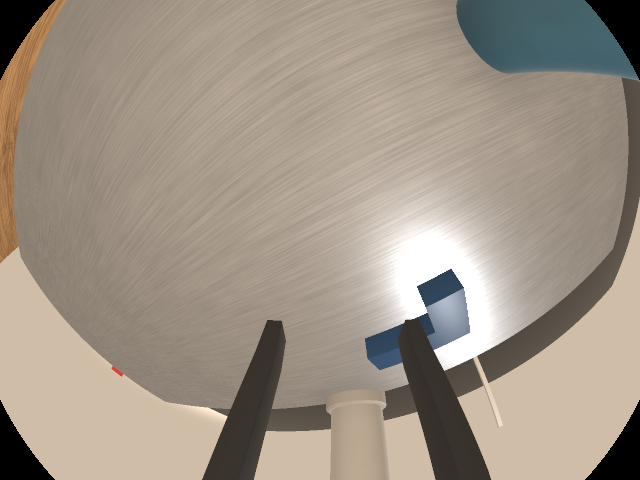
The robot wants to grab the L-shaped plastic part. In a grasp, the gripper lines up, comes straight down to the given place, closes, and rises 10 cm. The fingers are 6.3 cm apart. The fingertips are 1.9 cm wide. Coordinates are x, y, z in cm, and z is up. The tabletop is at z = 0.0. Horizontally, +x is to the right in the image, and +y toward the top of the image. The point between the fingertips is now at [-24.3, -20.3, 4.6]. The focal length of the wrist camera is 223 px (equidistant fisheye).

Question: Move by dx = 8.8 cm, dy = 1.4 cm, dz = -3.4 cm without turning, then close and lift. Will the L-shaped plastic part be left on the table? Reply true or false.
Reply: true

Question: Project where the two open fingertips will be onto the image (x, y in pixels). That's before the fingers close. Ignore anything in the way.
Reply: [428, 272] and [497, 268]

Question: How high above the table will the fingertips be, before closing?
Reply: 1.2 cm
